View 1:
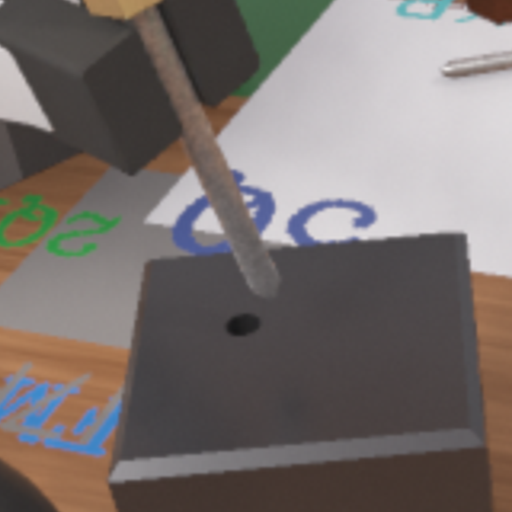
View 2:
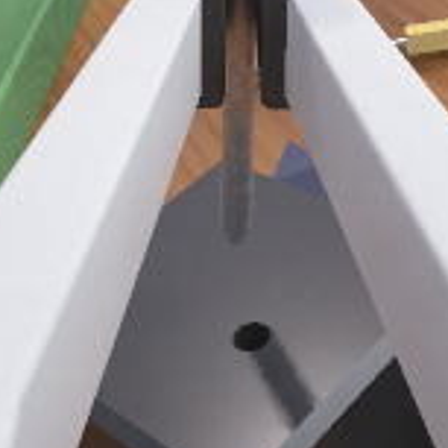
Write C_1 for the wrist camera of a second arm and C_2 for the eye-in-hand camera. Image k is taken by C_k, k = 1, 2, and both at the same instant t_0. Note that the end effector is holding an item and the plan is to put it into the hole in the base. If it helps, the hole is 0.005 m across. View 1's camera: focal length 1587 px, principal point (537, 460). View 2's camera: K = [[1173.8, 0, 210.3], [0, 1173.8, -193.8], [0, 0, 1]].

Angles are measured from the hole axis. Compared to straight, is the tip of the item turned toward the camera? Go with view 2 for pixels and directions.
No

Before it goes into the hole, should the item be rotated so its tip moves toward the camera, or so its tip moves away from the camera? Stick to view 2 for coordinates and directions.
It should be rotated so its tip moves toward the camera.

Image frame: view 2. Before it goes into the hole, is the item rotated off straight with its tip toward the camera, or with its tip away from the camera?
It's rotated with its tip away from the camera.

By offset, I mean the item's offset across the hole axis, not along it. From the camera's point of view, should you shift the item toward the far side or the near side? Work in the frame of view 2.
The near side

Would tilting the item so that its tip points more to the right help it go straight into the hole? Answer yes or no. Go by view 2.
yes
